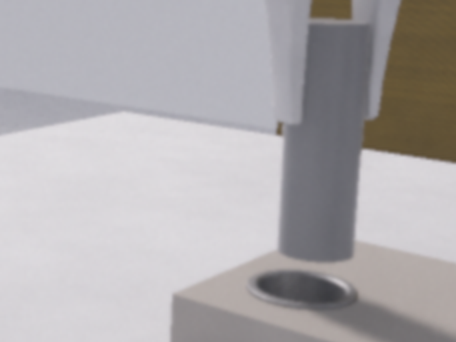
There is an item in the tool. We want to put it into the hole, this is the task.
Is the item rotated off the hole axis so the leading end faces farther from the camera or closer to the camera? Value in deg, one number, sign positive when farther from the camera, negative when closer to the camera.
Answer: -1
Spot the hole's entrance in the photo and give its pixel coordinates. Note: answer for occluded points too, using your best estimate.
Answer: (301, 286)
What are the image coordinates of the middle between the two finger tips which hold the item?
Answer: (325, 119)
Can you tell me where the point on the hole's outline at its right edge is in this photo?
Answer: (347, 290)
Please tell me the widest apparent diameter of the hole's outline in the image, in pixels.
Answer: 90 px
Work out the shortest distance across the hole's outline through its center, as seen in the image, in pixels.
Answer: 29 px
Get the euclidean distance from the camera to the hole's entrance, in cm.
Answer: 27.6 cm
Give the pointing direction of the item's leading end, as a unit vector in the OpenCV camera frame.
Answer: [-0.02, 0.98, 0.21]
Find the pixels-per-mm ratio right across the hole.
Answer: 3.7
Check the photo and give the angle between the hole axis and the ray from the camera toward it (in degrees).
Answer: 71°
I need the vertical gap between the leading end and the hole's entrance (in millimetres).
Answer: 11.0 mm
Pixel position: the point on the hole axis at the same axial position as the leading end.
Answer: (304, 247)
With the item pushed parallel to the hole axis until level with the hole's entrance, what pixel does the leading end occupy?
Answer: (312, 290)
